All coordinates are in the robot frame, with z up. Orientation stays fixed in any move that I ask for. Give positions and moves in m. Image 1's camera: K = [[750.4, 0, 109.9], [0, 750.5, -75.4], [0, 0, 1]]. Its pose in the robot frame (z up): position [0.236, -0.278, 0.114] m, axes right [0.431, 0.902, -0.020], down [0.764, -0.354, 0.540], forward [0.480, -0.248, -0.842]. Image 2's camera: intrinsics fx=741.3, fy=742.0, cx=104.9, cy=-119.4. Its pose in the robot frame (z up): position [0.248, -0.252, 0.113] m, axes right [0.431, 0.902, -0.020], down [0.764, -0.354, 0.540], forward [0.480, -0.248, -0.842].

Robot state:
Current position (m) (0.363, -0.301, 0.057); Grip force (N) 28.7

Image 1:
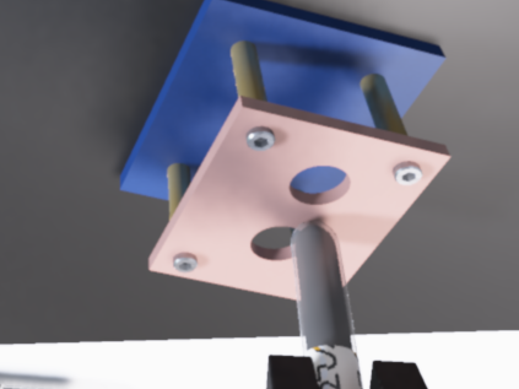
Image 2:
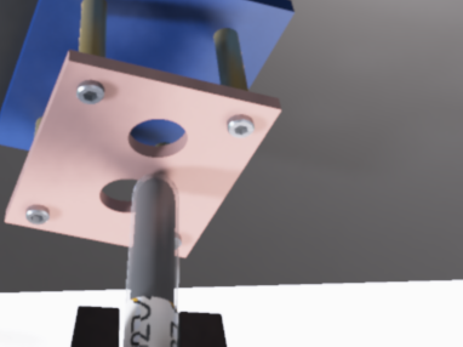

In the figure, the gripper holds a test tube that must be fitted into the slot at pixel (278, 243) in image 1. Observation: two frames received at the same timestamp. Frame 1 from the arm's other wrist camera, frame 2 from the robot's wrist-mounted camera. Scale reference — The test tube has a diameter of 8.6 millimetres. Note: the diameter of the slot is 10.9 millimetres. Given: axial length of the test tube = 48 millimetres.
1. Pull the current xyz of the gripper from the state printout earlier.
(0.363, -0.301, 0.057)
